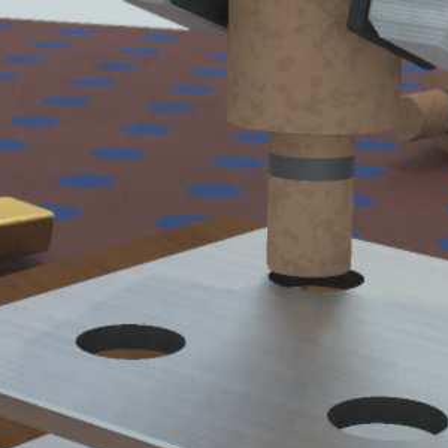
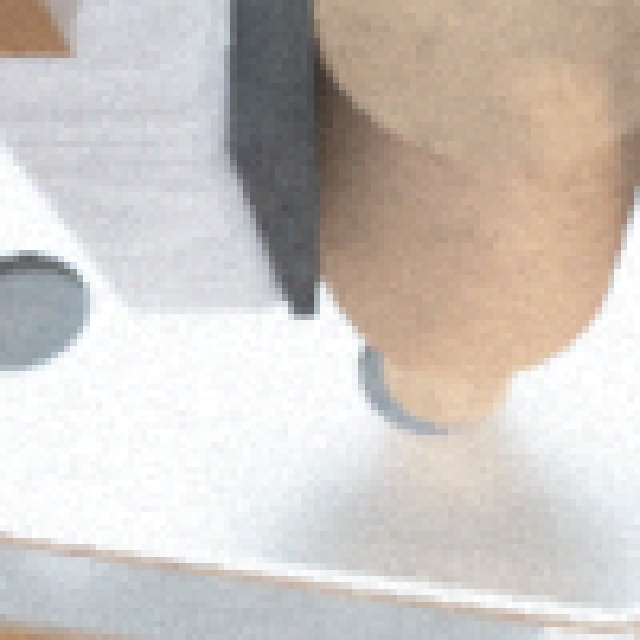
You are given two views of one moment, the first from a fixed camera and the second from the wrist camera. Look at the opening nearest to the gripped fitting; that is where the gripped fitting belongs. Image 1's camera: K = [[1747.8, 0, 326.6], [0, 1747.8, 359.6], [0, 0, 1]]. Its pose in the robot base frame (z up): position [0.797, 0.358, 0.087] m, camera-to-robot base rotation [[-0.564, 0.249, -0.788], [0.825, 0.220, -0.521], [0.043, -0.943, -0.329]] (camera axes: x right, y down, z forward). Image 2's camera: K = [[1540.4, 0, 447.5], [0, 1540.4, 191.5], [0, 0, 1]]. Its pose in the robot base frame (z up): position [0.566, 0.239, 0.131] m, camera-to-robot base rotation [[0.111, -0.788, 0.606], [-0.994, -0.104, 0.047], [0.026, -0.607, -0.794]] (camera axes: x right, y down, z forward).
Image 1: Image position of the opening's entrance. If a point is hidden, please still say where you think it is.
[316, 277]
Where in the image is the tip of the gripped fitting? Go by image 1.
[308, 268]
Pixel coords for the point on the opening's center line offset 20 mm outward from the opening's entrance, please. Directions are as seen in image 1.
[323, 114]
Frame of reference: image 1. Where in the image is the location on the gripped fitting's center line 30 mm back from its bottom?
[315, 18]
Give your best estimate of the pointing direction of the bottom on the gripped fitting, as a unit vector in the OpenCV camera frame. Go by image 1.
[-0.03, 0.96, 0.26]
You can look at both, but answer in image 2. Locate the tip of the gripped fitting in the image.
[449, 368]
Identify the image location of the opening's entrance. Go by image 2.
[431, 368]
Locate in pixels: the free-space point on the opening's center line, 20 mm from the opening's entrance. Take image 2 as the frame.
[436, 215]
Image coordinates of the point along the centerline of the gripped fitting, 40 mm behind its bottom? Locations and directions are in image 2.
[498, 35]
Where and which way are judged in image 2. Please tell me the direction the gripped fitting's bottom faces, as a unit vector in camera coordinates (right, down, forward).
[-0.07, 0.56, 0.82]
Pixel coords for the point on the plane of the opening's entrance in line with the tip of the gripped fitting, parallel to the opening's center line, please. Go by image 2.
[448, 373]
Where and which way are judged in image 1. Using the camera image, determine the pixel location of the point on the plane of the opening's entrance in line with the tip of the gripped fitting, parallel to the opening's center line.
[308, 274]
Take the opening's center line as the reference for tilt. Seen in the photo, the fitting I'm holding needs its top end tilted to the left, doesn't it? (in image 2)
Yes
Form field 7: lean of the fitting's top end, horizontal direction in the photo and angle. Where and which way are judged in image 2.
Right, 2.5°
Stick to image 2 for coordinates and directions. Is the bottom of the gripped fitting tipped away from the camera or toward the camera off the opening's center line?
Away
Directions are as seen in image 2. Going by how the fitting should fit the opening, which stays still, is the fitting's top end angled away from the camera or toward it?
The top end is angled 3.0 degrees toward the camera.
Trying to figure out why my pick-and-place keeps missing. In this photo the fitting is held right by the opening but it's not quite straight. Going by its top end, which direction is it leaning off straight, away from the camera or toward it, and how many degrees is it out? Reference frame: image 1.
Away from the camera, 3.9°
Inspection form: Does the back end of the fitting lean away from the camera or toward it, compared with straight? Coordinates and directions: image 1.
The back end leans 3.9° away from the camera.
